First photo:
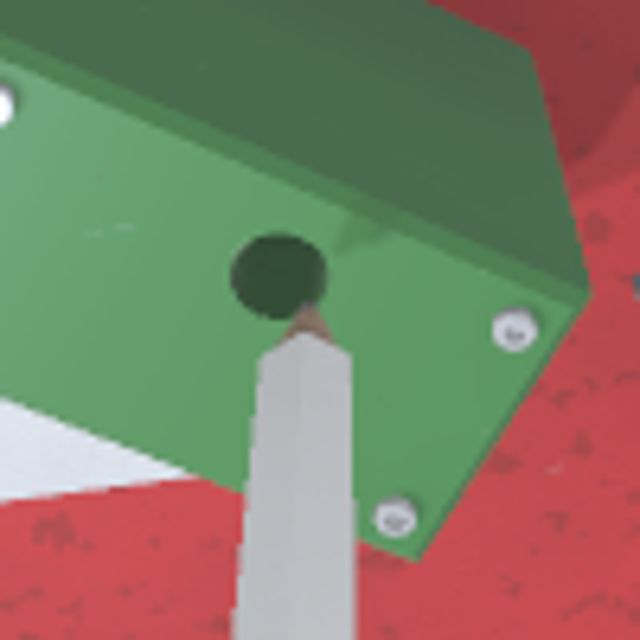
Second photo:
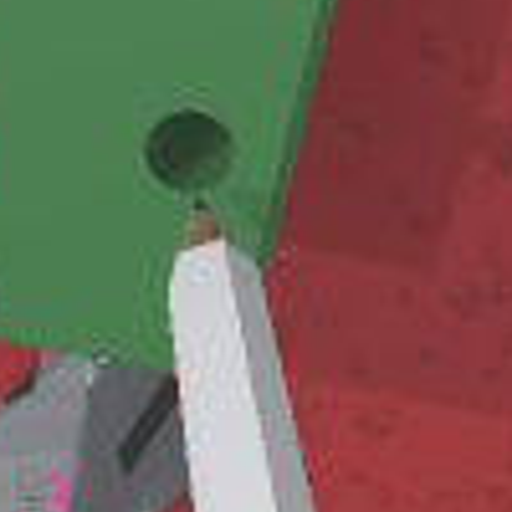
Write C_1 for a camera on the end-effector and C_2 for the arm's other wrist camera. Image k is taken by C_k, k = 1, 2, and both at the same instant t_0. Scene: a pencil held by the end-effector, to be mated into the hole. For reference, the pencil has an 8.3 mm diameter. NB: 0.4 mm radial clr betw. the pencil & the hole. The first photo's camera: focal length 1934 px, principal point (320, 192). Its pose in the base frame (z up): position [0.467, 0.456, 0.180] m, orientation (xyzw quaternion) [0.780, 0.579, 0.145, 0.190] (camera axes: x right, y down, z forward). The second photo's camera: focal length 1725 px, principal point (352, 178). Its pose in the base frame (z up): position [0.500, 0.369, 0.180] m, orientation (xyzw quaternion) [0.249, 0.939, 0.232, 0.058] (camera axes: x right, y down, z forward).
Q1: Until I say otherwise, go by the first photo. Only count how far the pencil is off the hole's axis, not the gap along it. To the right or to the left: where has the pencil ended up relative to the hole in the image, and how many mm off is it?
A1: To the right, 2.7 mm
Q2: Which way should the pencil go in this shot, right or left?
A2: It should go left.
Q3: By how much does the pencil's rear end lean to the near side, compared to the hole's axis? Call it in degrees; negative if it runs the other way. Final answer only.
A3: 9
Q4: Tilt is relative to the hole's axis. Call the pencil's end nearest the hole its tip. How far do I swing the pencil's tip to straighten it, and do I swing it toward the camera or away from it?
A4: 9°, toward the camera
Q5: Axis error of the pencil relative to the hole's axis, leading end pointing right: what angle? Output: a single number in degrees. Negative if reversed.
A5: 1
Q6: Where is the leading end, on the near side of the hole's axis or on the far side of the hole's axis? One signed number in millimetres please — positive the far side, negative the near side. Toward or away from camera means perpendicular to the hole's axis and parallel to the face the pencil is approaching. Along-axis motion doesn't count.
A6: -0.7
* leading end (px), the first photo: (309, 304)
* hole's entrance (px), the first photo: (279, 277)
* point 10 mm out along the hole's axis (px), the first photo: (278, 335)
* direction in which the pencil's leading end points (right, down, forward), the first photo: [0.01, -0.32, 0.95]
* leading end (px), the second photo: (199, 202)
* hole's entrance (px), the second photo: (190, 152)
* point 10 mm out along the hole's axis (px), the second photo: (181, 200)
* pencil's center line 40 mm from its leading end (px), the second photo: (239, 429)
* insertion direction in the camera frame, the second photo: [-0.01, -0.46, 0.89]
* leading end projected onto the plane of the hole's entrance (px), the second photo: (203, 174)
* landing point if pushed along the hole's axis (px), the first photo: (309, 271)
